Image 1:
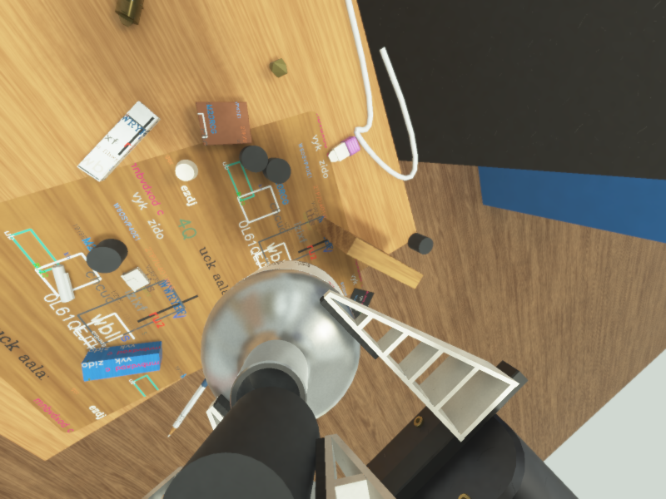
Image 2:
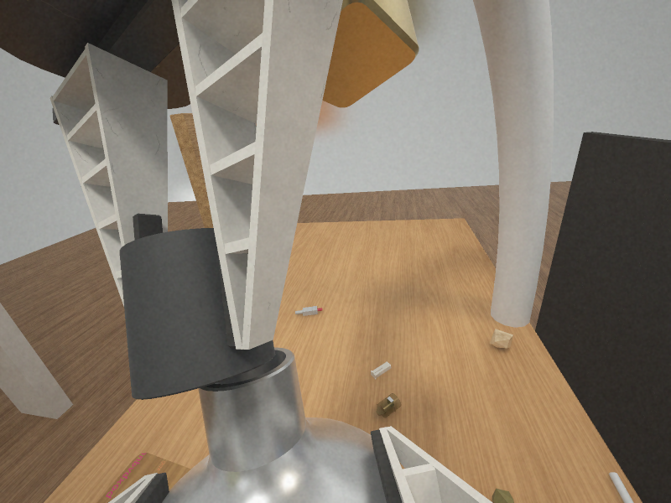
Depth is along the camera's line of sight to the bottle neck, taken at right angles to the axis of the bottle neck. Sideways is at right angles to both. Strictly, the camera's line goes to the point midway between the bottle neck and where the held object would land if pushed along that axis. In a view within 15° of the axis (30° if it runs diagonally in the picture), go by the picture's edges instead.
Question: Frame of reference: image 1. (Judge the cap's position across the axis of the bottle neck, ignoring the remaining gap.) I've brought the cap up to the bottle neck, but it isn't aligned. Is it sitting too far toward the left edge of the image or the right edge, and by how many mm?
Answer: The right edge, 3.2 mm
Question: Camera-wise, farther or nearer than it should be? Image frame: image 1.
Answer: Farther
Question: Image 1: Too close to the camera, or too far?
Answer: Too far.
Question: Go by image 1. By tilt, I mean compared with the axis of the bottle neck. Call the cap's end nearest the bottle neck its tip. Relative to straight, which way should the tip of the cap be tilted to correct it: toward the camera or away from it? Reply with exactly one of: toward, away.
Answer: toward
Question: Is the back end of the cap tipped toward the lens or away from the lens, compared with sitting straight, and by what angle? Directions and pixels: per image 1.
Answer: Toward the lens, 3°
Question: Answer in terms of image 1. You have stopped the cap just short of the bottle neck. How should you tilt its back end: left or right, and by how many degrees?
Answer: Right, 9°
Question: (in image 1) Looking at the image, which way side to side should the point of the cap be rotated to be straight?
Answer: Left
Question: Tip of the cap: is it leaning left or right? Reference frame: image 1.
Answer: Right.
